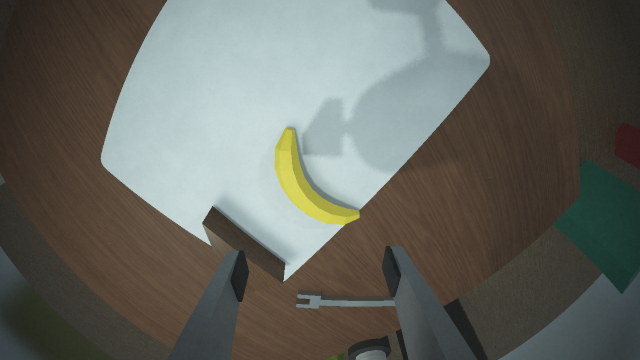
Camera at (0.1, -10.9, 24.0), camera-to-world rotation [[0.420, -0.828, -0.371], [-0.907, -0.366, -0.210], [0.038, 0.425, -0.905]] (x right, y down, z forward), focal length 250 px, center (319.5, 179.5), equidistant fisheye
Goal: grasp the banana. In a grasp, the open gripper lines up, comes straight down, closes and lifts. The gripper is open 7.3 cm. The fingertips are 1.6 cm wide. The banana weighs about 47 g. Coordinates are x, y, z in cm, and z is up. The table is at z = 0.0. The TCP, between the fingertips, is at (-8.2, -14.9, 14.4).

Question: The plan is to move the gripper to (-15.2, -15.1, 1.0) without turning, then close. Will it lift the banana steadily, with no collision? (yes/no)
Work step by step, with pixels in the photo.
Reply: Open fingertips: (256, 220) and (321, 218)
Their height above the table: 1.0 cm
Way in: a finger hits the banana at (322, 219).
Answer: no
